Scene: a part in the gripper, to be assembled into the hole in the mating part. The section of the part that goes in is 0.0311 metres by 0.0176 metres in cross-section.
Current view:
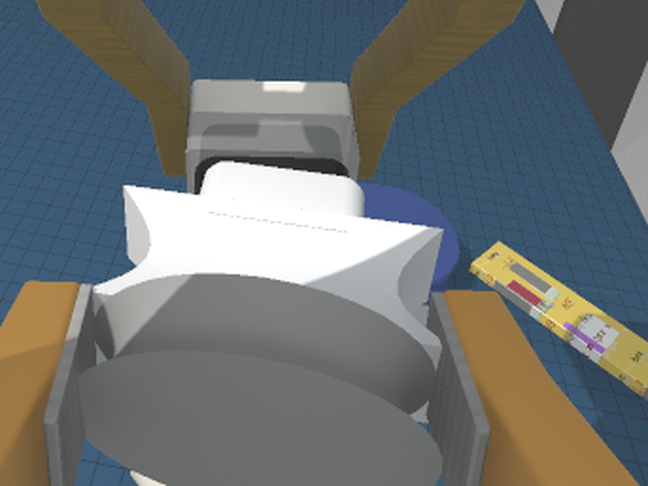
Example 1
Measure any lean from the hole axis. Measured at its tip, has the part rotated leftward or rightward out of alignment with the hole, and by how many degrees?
Rightward, 8°
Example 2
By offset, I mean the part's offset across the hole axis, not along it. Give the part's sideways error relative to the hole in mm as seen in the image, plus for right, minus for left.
+2.5 mm
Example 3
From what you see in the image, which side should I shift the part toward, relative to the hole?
The left
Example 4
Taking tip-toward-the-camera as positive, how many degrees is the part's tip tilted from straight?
-5 degrees
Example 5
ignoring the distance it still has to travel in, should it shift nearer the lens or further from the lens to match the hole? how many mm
further from the lens, 17.7 mm
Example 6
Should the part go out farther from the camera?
Yes
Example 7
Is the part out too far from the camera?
No
